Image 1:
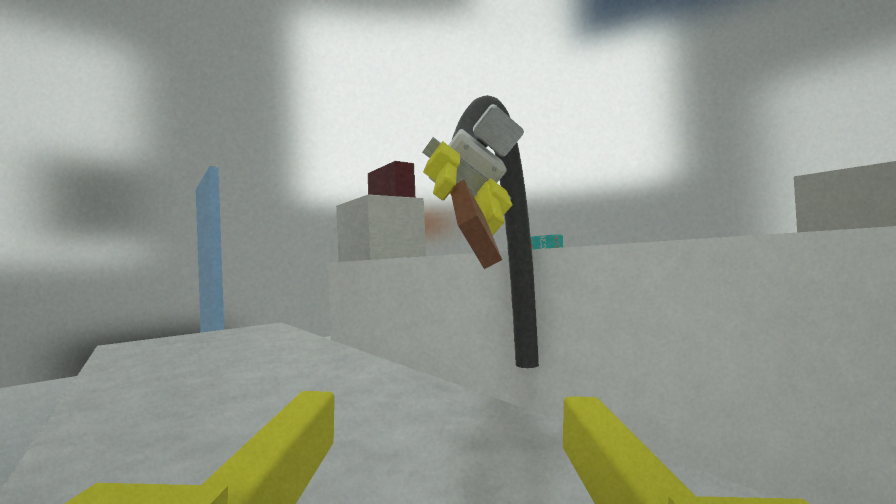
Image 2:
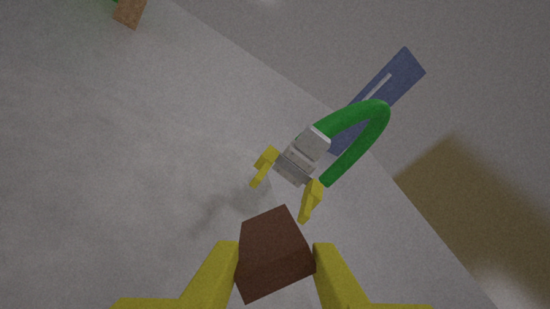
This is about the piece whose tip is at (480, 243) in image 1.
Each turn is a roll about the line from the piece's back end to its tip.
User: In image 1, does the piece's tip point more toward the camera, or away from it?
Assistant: Toward
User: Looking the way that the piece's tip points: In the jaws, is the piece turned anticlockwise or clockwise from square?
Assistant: Anticlockwise
